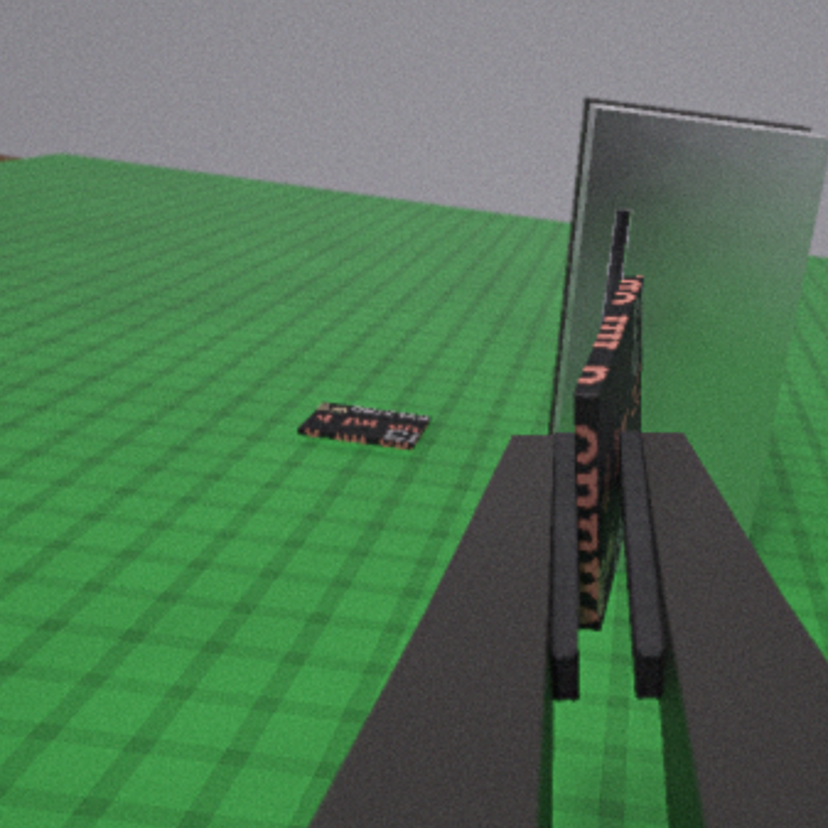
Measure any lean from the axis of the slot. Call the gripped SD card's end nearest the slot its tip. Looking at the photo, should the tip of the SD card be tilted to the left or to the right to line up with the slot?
To the left.
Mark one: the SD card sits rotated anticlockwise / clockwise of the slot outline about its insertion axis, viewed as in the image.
anticlockwise
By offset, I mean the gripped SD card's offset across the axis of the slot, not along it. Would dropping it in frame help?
Yes
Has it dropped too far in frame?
No
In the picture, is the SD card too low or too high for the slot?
It's too high in the picture.
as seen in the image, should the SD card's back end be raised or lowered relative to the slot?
it should be raised.
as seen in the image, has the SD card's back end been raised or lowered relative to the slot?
it's been lowered.
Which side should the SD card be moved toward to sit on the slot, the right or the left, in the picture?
right
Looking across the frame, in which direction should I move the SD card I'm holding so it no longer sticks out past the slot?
To the right.
